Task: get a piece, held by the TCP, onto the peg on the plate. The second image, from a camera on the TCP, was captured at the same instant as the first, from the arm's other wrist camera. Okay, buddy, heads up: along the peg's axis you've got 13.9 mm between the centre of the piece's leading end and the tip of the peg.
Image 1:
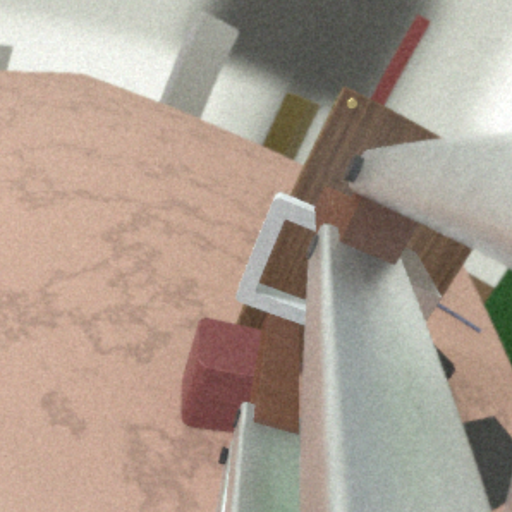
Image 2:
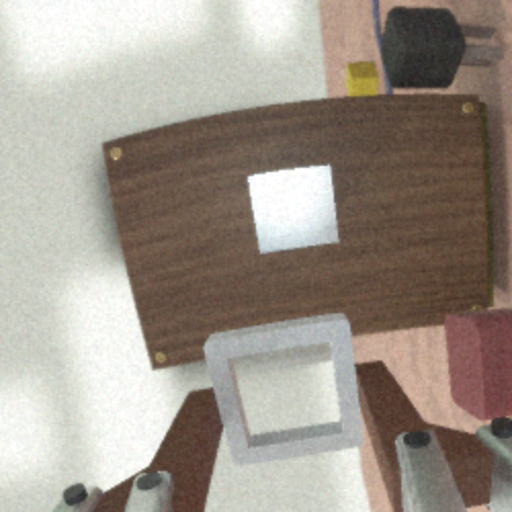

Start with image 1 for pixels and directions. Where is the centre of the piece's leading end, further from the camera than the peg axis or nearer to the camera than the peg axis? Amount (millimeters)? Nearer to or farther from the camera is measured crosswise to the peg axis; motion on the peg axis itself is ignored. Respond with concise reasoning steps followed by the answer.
Leading end at [308, 262], peg at [405, 309]
Gap along the axis ≈ 13.9 mm
Pushed straight on, it lands at [309, 246]
Its miss has a component of 83.3 px nearer to the camera
Scale that way ≈ 2.52 px/mm
Offset = 83.3 / 2.52 = 33.1 mm
Answer: 33.1 mm nearer
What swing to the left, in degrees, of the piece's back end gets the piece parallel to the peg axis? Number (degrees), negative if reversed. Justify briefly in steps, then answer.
Leading end at [308, 262]
10 mm back along its center line: [308, 277]
If it were straight, that would be at [307, 277]
The difference has a component of 0.8 px to the right
At about 3.51 px/mm, that's 0.8 / 3.51 = 0.2 mm
Its back end leans asin(0.2 / 10) = 1° that way, so its leading end points to the left
Answer: 1
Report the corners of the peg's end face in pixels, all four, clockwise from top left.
[395, 277], [441, 297], [414, 339], [368, 321]
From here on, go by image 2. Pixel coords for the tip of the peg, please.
[294, 208]
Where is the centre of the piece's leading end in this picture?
[287, 386]
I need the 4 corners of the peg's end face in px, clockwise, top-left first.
[248, 176], [330, 165], [338, 242], [260, 253]
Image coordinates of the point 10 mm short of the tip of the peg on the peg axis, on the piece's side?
[295, 210]
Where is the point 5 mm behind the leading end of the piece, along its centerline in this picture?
[287, 394]
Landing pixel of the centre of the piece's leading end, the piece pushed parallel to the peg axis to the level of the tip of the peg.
[286, 366]
